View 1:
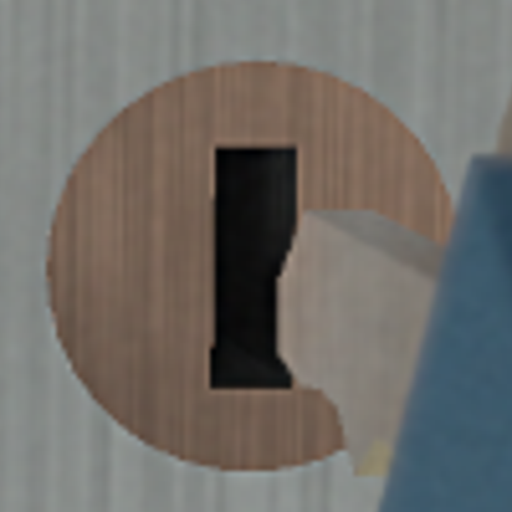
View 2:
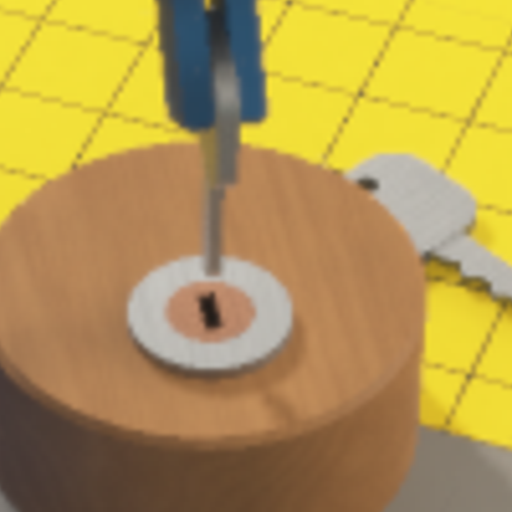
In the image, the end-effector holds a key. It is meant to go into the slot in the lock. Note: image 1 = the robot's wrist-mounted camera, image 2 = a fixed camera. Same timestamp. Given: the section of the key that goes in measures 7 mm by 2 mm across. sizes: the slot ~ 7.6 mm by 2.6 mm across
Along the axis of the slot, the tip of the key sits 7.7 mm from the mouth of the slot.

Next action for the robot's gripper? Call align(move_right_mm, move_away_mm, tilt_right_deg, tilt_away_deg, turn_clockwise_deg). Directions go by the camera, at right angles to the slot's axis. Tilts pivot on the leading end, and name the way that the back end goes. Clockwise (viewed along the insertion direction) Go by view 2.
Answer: align(0.1, -0.3, 0, 0, 0)
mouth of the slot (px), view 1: (253, 267)
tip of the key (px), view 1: (311, 315)
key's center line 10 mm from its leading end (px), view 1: (401, 374)
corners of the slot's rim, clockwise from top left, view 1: (214, 146), (297, 146), (292, 387), (210, 387)
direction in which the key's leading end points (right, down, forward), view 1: [0.00, -0.08, 1.00]
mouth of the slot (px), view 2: (209, 311)
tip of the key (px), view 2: (210, 271)
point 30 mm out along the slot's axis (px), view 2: (214, 157)
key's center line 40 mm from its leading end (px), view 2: (215, 59)
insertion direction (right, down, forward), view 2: [0.10, 0.69, 0.72]
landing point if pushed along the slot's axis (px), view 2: (209, 310)
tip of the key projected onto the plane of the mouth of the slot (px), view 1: (253, 276)

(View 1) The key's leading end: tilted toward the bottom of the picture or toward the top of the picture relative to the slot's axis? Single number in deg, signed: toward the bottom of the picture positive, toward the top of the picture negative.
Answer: 0
